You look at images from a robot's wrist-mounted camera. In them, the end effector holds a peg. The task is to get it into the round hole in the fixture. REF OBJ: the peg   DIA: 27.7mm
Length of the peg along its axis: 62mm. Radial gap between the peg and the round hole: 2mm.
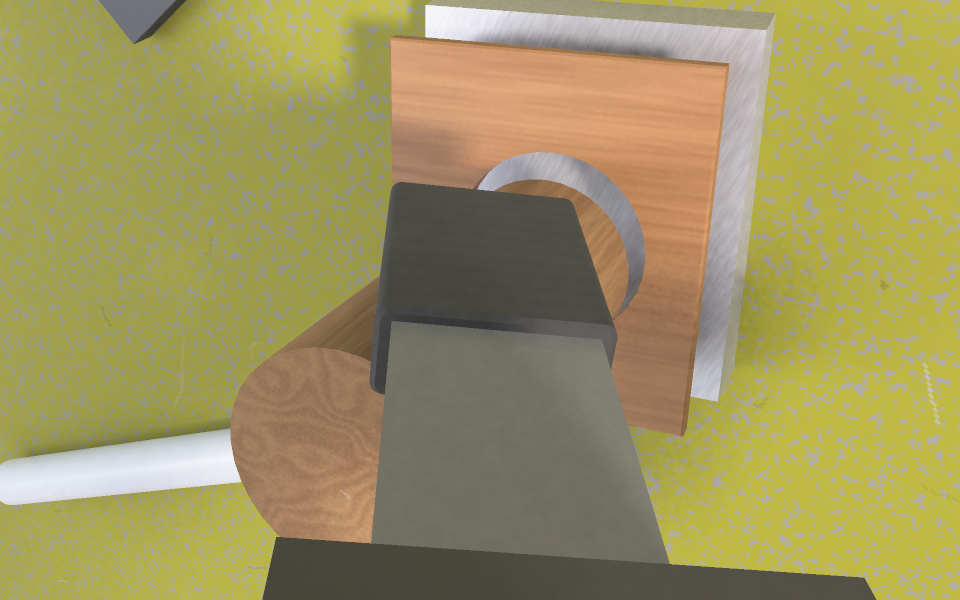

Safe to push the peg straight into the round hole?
Yes. It's lined up and straight, so push it straight in.
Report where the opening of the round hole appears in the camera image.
[549, 247]
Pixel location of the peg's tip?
[541, 265]
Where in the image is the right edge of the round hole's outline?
[644, 261]
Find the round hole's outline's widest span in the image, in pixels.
195 px
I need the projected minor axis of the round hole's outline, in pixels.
173 px
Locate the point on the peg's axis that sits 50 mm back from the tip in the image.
[397, 415]
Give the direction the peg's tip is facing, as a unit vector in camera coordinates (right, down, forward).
[0.38, -0.37, 0.85]
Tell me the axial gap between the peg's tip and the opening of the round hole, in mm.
7.6 mm
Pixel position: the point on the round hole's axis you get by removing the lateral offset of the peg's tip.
[533, 263]
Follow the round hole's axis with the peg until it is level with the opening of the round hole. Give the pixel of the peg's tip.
[557, 249]
